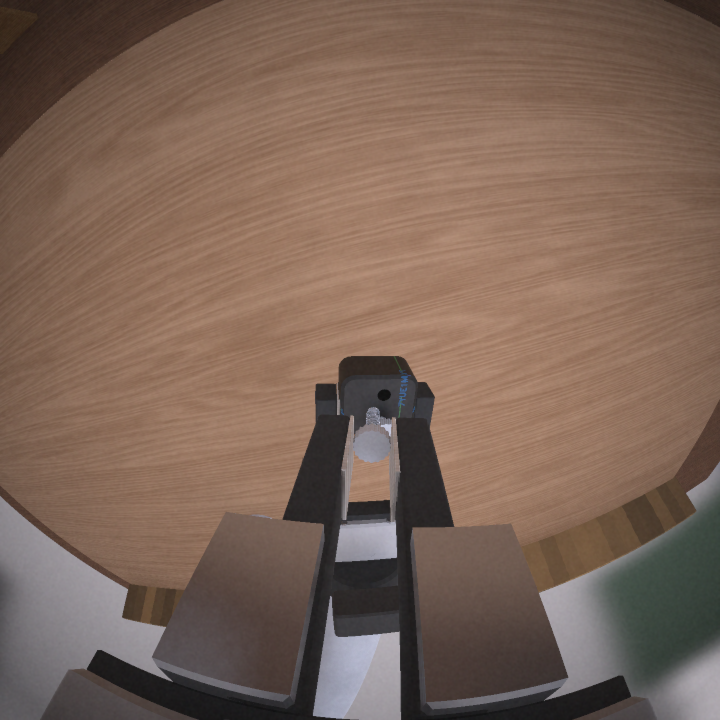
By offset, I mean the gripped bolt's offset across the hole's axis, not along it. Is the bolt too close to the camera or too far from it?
Too close

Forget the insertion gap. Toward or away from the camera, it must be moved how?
Away from the camera

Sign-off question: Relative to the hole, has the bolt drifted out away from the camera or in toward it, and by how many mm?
In toward the camera, 10.2 mm

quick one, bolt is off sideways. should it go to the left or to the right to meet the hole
to the right

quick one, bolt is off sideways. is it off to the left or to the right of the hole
to the left

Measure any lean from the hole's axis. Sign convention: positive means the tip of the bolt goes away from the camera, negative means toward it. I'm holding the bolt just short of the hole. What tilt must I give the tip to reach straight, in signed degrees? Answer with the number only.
-9

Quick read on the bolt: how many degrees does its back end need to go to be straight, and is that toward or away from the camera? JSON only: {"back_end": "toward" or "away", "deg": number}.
{"back_end": "away", "deg": 9}

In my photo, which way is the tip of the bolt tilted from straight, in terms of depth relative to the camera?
Away from the camera

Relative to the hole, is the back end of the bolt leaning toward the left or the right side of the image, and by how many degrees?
Toward the left side, 7 degrees

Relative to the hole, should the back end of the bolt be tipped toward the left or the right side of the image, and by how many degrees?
Toward the right side, 7 degrees
